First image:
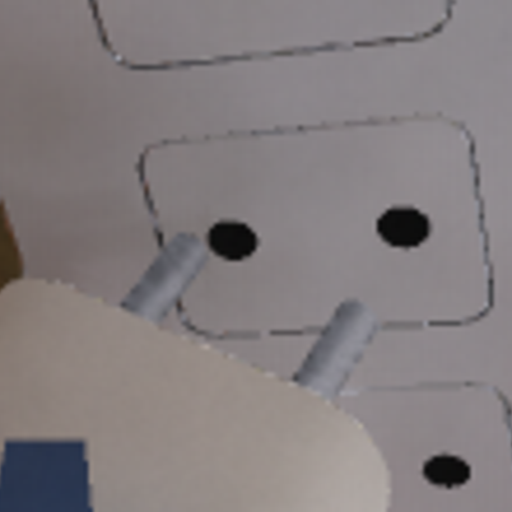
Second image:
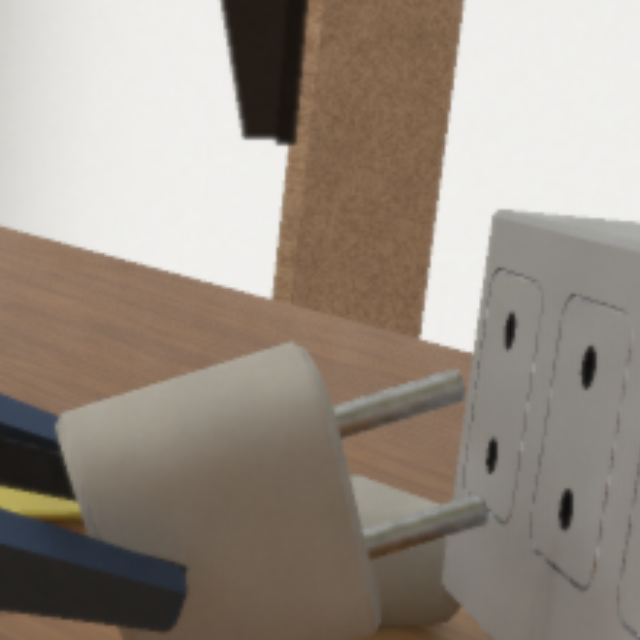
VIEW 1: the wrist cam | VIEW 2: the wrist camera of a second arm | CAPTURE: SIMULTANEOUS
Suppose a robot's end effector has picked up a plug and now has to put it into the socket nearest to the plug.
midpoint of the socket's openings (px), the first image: [316, 234]
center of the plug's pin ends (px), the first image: [274, 279]
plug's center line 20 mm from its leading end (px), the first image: [178, 416]
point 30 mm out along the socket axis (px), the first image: [298, 438]
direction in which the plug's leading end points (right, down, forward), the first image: [0.53, -0.53, 0.66]
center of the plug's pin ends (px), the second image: [473, 447]
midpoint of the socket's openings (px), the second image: [577, 439]
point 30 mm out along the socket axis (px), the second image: [354, 421]
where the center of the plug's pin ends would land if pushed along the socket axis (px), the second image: [563, 454]
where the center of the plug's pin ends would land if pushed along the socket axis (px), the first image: [283, 204]
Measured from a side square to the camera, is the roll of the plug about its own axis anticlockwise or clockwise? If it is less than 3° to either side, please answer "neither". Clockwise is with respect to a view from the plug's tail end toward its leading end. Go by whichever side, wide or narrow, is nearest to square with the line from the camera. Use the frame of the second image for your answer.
clockwise
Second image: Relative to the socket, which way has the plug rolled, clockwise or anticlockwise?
clockwise
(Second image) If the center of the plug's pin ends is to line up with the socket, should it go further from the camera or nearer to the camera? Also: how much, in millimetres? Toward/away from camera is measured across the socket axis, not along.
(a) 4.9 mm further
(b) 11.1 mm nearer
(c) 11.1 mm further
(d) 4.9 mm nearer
d
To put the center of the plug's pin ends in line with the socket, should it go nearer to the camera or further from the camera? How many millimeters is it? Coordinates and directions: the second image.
4.9 mm nearer
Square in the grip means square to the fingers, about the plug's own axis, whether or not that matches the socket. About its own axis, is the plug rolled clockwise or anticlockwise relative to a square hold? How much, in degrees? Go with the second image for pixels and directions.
2° clockwise
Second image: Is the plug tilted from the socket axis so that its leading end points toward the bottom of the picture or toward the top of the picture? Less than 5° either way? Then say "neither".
up
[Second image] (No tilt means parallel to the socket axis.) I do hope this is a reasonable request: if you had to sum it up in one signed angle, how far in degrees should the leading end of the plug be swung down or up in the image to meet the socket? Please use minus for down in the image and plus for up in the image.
-22°
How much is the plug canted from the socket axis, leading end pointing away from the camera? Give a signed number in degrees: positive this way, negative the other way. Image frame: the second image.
-4
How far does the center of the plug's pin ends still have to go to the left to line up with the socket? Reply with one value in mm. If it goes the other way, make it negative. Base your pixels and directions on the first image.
-3.9
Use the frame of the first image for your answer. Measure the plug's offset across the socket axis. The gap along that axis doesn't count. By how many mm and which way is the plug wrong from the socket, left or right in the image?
3.9 mm left
